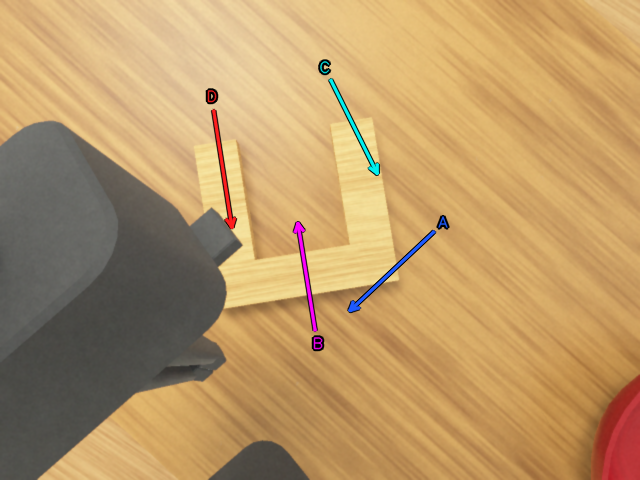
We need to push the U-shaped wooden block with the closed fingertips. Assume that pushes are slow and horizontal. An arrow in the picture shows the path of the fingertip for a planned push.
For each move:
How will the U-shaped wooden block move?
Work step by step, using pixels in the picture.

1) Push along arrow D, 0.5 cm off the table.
Center of mass: (298, 226)
Path: (213, 110) to (231, 227)
Looking along the push, its line passes 4.0 cm right of the center of mass.
Pushing on the right turns it counterclockwise.
Answer: It slides, and turns counterclockwise by about 30° (seen from above).
